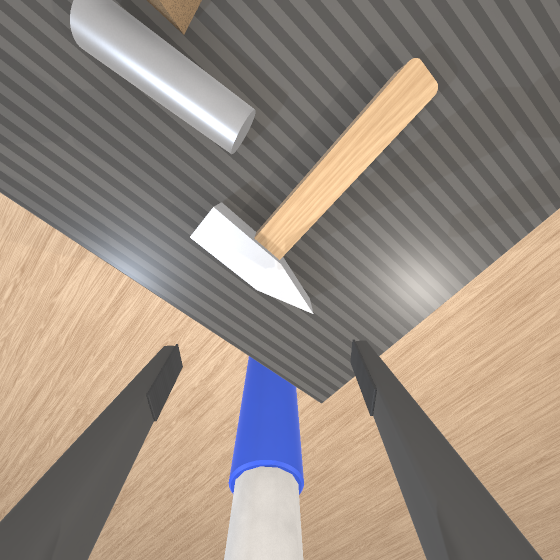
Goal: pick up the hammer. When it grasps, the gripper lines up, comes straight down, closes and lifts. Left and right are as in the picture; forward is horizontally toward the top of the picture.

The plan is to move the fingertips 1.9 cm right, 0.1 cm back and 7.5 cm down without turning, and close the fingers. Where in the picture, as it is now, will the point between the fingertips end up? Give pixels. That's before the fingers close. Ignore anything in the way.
(293, 295)

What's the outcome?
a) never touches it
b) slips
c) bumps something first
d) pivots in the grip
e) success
d
